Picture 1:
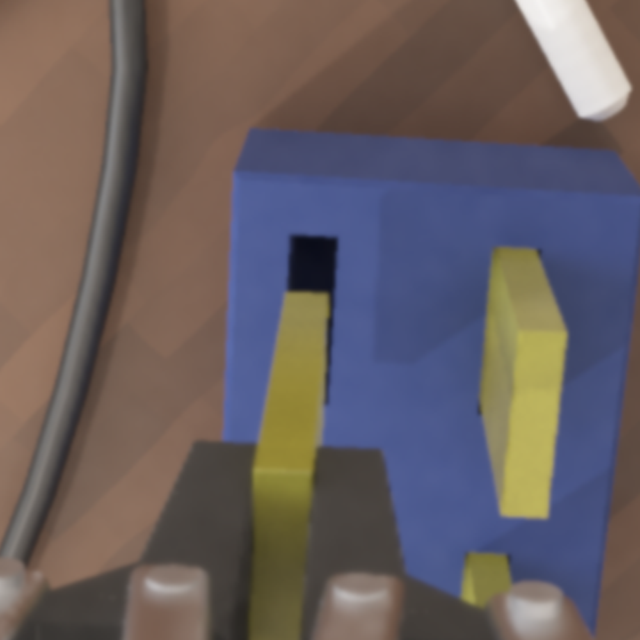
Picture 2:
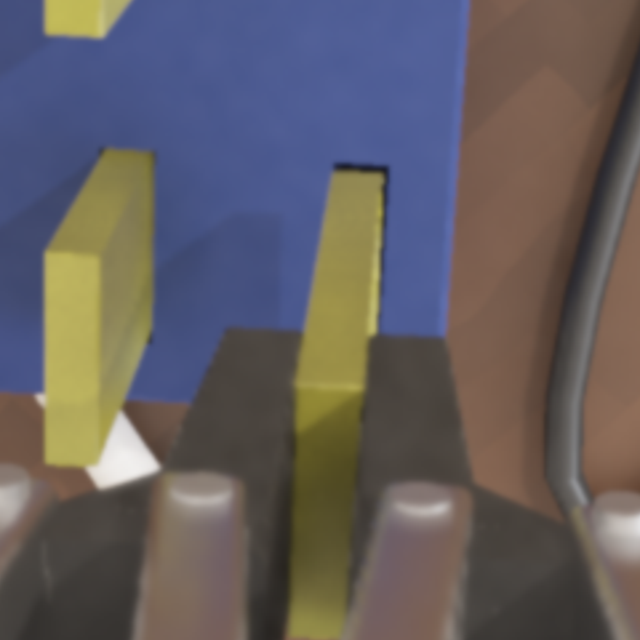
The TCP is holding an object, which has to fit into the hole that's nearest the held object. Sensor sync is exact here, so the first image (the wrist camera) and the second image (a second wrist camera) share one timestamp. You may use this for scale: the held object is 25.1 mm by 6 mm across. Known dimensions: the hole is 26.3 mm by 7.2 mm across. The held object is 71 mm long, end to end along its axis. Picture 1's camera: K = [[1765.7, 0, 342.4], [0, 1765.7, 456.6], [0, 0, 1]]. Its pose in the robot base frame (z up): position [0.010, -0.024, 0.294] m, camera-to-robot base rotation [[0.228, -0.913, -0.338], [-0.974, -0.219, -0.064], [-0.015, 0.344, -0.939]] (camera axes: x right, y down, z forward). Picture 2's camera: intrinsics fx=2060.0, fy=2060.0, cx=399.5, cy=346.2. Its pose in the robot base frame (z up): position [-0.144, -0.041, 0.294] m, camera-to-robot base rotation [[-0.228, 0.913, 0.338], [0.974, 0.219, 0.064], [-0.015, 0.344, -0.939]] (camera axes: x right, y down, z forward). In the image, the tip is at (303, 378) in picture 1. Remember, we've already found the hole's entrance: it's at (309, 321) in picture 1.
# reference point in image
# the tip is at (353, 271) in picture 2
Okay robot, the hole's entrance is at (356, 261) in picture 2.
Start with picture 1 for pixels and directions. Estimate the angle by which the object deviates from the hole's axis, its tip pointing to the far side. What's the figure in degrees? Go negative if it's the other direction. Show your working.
Tip at (303, 378)
50 mm back along its center line: (288, 508)
If it were straight, that would be at (288, 508)
The difference has a component of 0.0 px to the far side
At about 8.03 px/mm, that's 0.0 / 8.03 = 0.0 mm
Its rear end leans asin(0.0 / 50) = 0° that way
Answer: 0
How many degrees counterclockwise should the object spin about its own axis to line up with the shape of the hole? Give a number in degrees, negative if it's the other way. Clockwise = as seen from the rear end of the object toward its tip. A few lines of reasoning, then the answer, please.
Across its tip, its midline runs from (282, 377) to (324, 379)
Matched to the hole, that would run from (282, 376) to (324, 379)
So it's rolled about 1° counterclockwise
Answer: -1
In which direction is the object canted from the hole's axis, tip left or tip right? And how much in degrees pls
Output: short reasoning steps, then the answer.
Tip at (303, 378)
50 mm back along its center line: (288, 508)
If it were straight, that would be at (288, 508)
The difference has a component of 0.0 px right
At about 8.66 px/mm, that's 0.0 / 8.66 = 0.0 mm
Its rear end leans asin(0.0 / 50) = 0° that way
Answer: 0 degrees
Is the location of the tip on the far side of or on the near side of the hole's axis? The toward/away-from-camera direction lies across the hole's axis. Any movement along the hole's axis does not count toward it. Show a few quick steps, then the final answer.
Picture 1: tip at (303, 378), hole at (309, 321)
Picture 2: tip at (353, 271), hole at (356, 261)
Let g be the gap along the axis, d the offset away from picture 1's camera, and s the offset to the right in picture 1
s ≈ 0.2 mm
In picture 1 it looks 8.1 mm out along the axis: 0.27 g + 0.96 d = 8.1
In picture 2 it looks 1.2 mm out along the axis: 0.31 g - 0.95 d - 0.01 s = 1.2
Solving: g = 16.0 mm, d = 3.9 mm
Answer: far side
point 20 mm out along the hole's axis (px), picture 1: (304, 360)
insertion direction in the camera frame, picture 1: [0.02, -0.34, 0.94]
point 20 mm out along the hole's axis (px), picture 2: (350, 311)
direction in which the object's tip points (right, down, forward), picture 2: [0.02, -0.34, 0.94]
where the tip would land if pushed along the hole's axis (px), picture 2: (358, 233)
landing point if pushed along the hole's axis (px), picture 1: (307, 346)
